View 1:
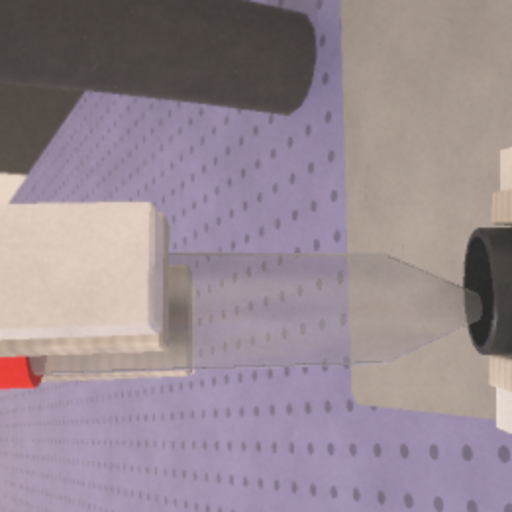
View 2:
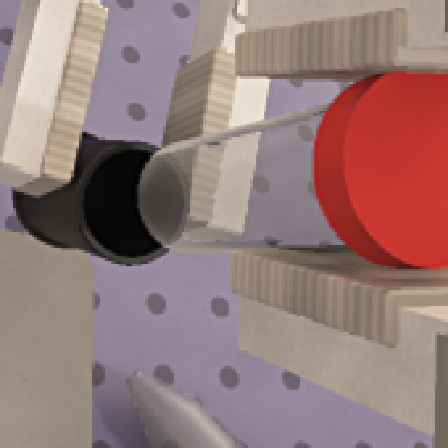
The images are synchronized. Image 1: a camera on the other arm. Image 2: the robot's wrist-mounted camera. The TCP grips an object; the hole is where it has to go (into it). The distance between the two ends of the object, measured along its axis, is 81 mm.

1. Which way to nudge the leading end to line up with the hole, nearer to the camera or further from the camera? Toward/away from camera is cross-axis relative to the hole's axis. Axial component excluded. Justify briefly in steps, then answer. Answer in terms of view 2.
View 2: leading end at [149, 202], hole at [134, 203]
View 1: leading end at [477, 306], hole at [477, 291]
Let g be the gap along the axis, d the offset away from view 2's camera, and s the offset downward in view 2
s ≈ -0.8 mm
In view 2 it looks 2.8 mm out along the axis: 0.38 g + 0.92 d = 2.8
In view 1 it looks 0.2 mm out along the axis: 0.97 g - 0.01 d + 0.25 s = 0.2
Solving: g = 0.4 mm, d = 2.9 mm
So: Nearer
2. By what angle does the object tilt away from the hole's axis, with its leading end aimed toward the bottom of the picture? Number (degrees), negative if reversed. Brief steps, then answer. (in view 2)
Leading end at [149, 202]
50 mm back along its center line: [289, 184]
If it were straight, that would be at [286, 230]
The difference has a component of 46.2 px toward the top of the picture
At about 7.03 px/mm, that's 46.2 / 7.03 = 6.6 mm
Its tail end leans asin(6.6 / 50) = 8° that way, so its leading end points toward the bottom of the picture
So: 8
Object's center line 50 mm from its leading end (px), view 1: [196, 311]
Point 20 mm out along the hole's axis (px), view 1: [369, 294]
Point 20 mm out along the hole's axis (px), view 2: [178, 213]
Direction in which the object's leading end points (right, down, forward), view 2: [-0.33, 0.12, 0.94]
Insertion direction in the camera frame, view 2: [-0.32, -0.02, 0.95]
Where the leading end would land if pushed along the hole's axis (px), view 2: [148, 202]
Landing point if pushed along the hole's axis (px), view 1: [479, 306]
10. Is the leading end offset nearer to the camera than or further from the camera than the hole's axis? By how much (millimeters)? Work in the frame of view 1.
Nearer, 0.8 mm
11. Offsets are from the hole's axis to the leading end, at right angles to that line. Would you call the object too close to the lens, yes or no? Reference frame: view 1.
Yes
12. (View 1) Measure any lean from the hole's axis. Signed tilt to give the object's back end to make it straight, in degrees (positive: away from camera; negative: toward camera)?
+8°
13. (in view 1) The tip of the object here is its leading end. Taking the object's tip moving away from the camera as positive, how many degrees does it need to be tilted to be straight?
-8°
